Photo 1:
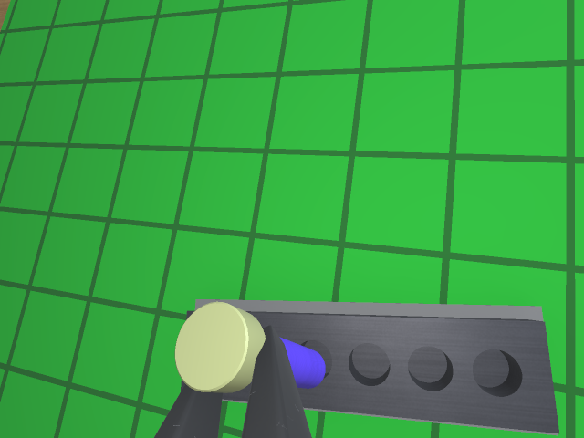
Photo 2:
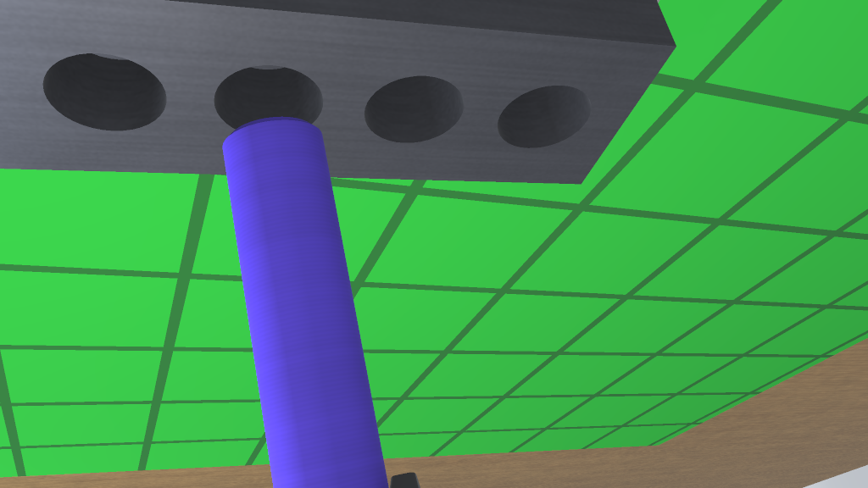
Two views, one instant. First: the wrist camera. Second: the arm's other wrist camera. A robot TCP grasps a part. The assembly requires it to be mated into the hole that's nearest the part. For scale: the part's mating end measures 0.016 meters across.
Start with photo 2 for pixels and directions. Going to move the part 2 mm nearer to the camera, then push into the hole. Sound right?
Not yet. That move goes the wrong way. Swing the part's back end 6 degrees to the left and 14 degrees nearer to the camera, pivoting on its tip. Move the part 2 mm further from the camera. Then guide it straight in.
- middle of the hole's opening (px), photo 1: x=312, y=360
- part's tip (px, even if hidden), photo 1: x=308, y=368
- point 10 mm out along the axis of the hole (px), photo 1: x=308, y=364
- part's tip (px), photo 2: x=272, y=136
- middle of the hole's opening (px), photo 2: x=269, y=103
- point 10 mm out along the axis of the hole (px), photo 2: x=271, y=149
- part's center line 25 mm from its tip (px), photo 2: x=297, y=283
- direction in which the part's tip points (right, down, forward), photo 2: [-0.21, -0.94, 0.26]
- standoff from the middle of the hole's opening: 9 mm
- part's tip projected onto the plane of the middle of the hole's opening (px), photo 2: x=270, y=95
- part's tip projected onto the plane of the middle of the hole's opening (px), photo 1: x=312, y=365
